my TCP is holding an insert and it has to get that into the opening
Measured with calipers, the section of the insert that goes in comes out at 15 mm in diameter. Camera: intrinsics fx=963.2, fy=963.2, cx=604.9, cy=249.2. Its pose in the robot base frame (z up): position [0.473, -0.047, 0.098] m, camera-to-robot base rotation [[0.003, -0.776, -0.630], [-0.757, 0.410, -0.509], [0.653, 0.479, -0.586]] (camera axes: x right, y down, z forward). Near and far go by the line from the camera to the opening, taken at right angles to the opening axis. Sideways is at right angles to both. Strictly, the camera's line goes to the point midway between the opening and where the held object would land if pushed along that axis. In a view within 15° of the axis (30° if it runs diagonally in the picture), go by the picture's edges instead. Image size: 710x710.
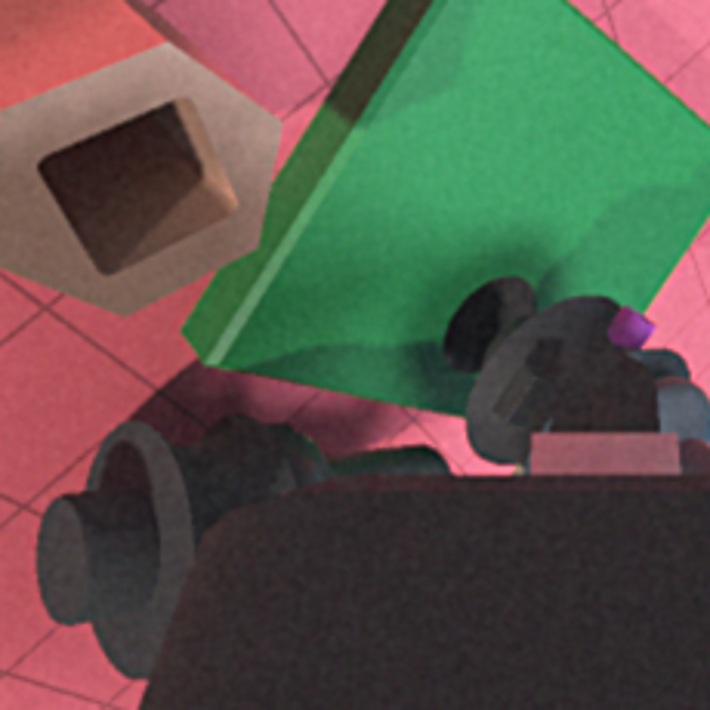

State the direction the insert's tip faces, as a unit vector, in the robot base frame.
[0.00, -0.03, -1.00]

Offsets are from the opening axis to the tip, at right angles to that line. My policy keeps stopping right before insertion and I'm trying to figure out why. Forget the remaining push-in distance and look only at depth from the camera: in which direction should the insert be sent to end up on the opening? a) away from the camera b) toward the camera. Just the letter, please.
a

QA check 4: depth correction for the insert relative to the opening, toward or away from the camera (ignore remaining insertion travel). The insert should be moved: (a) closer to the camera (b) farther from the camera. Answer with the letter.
b

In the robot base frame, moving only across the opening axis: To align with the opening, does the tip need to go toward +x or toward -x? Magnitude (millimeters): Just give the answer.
1.4 mm -x

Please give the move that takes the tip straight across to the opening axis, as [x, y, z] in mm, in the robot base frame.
[-1.4, -0.7, 0.0]

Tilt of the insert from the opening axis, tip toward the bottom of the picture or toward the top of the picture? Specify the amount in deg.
2° up

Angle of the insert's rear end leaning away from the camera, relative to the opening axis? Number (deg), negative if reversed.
-1

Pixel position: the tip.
[521, 351]

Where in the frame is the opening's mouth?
[491, 325]

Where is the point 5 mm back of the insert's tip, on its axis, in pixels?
[540, 370]

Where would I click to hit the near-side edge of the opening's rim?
[465, 302]

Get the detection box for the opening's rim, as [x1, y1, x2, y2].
[446, 279, 533, 369]

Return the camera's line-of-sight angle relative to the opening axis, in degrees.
52

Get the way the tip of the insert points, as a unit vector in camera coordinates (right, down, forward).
[-0.63, -0.49, 0.60]

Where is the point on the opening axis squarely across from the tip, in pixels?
[525, 356]

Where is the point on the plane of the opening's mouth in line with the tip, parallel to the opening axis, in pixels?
[486, 320]

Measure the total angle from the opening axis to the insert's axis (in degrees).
2
